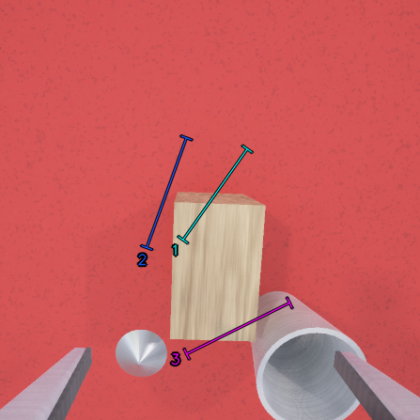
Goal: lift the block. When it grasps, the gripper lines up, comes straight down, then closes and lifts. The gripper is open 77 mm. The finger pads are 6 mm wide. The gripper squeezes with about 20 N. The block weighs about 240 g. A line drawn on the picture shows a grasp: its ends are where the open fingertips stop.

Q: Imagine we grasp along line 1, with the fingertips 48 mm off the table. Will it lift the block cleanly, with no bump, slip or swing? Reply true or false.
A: false
